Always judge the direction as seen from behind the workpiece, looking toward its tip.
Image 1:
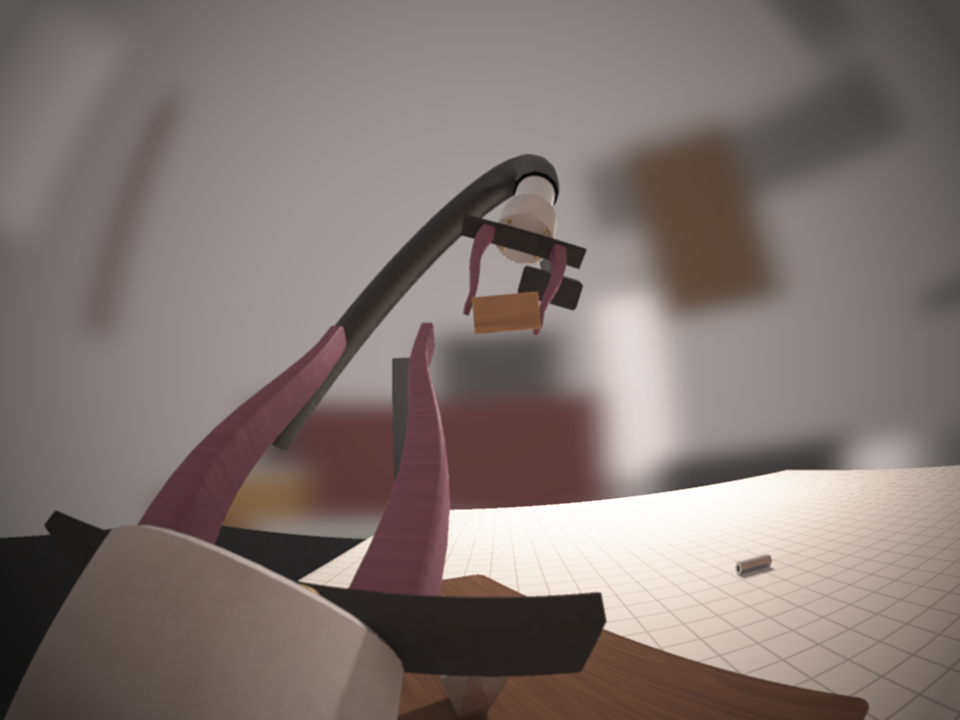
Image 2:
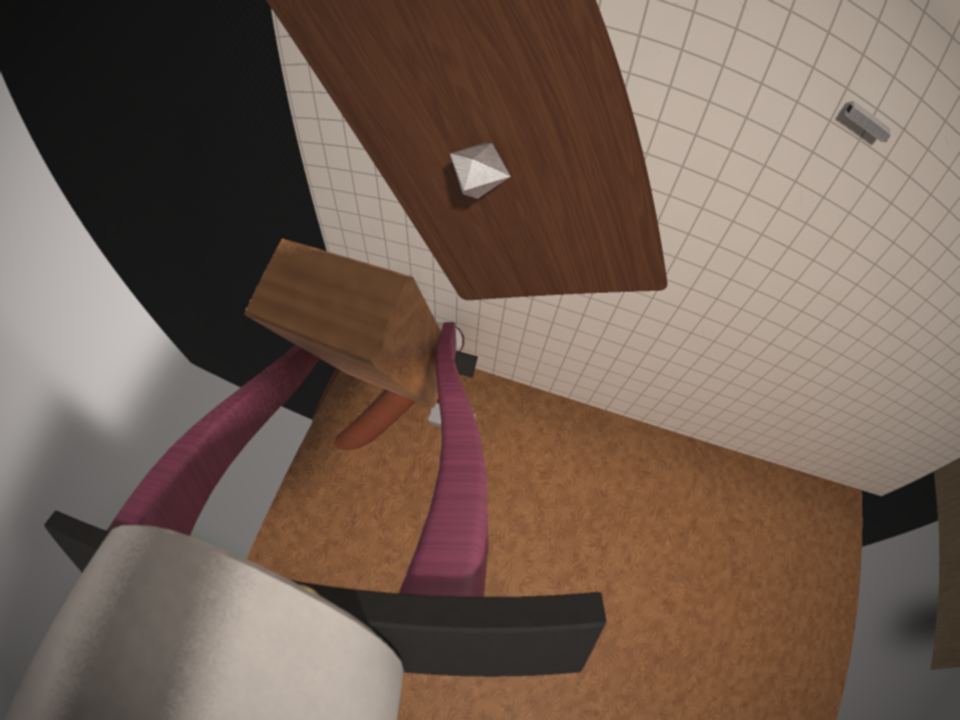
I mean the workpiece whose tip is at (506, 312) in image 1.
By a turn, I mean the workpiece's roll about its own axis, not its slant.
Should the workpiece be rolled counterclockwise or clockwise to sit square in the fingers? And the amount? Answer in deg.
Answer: 21 degrees counterclockwise

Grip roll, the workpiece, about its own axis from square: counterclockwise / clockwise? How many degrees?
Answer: 21 degrees clockwise
